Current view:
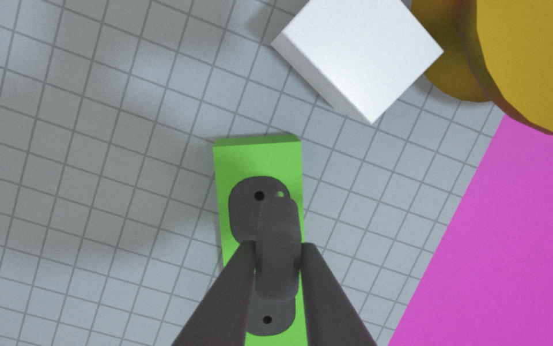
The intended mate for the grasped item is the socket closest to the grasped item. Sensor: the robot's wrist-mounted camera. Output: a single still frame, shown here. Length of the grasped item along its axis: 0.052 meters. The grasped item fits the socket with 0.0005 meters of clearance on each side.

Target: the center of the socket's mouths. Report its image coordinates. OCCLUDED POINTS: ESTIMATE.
(260, 213)
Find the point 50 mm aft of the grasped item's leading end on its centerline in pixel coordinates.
(277, 263)
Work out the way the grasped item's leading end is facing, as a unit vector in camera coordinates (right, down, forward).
[0.01, -0.25, 0.97]
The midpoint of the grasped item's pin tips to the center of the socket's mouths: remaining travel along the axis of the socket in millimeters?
8.6 mm
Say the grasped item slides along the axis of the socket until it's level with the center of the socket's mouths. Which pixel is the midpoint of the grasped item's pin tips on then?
(277, 207)
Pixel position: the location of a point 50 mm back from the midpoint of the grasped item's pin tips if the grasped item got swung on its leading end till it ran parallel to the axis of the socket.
(290, 263)
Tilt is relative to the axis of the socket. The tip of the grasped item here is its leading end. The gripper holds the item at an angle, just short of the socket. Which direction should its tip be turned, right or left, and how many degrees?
Left, 5 degrees
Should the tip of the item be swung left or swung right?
It should be swung left.
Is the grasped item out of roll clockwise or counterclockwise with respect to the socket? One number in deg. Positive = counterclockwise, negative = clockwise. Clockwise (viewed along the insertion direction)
-5
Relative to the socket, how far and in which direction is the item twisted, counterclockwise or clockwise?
It's twisted 5° clockwise.
